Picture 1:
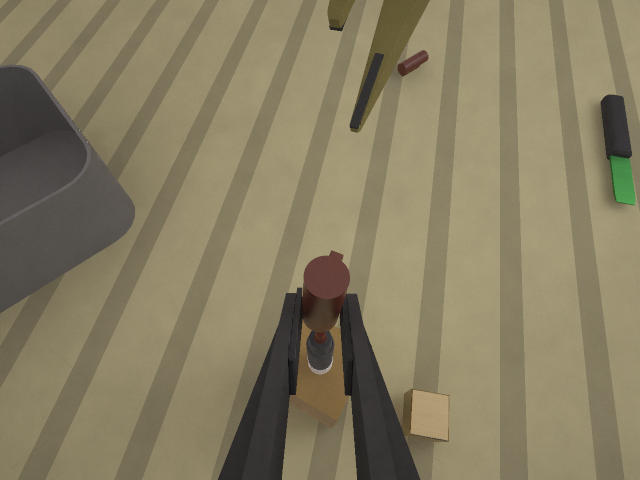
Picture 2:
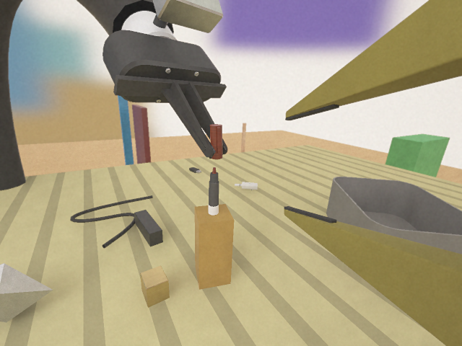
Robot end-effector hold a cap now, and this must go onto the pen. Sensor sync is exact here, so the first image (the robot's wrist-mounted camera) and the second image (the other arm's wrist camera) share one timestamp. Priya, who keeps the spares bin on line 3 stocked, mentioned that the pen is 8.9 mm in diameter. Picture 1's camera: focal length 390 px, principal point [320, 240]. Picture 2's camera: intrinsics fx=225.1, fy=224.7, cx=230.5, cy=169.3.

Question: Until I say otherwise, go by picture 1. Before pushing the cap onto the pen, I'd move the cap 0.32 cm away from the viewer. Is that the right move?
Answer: No. That move goes the wrong way. Swing the cap's upper end 3° to the left, pivoting on its leading end. Shift the cap 0.32 cm toward the viewer. Then push it straight on.

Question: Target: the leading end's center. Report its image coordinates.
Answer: [320, 314]

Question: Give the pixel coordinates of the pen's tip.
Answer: [320, 333]

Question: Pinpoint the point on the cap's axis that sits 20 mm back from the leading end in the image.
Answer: [323, 293]

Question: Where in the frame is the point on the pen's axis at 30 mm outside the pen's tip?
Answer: [320, 305]

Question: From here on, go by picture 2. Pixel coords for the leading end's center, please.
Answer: [216, 157]

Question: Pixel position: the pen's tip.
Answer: [214, 167]

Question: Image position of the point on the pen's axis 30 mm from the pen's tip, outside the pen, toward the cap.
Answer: [214, 138]

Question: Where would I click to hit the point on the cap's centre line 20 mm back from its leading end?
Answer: [216, 137]

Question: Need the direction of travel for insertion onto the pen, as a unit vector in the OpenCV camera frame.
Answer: [-0.04, 0.95, 0.32]

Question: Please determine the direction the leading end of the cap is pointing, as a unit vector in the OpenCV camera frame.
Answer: [0.00, 0.94, 0.35]

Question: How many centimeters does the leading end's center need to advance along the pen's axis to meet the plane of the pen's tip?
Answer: 1.10 cm

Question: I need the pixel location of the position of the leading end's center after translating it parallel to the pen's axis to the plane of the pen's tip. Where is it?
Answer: [216, 168]

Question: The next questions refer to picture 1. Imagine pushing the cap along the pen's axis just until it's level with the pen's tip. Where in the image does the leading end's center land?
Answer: [320, 324]

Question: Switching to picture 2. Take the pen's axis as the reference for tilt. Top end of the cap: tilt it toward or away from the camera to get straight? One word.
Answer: away

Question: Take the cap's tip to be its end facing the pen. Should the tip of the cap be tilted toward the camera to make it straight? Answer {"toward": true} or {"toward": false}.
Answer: {"toward": true}
